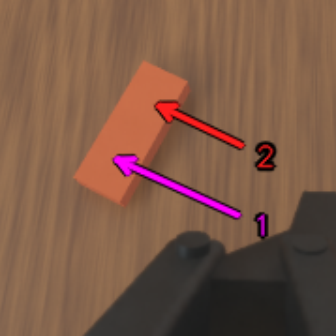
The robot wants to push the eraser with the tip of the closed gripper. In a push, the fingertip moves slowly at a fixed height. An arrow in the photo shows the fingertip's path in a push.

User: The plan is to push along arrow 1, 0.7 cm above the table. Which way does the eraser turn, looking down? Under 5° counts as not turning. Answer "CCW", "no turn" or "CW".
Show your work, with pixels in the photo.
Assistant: The push goes from (237, 215) to (117, 159).
In the photo, it goes mostly left.
The center of mass is at (134, 131).
The push's line passes below the center of mass.
Pushing left, below the center of mass, turns it clockwise.
Answer: CW
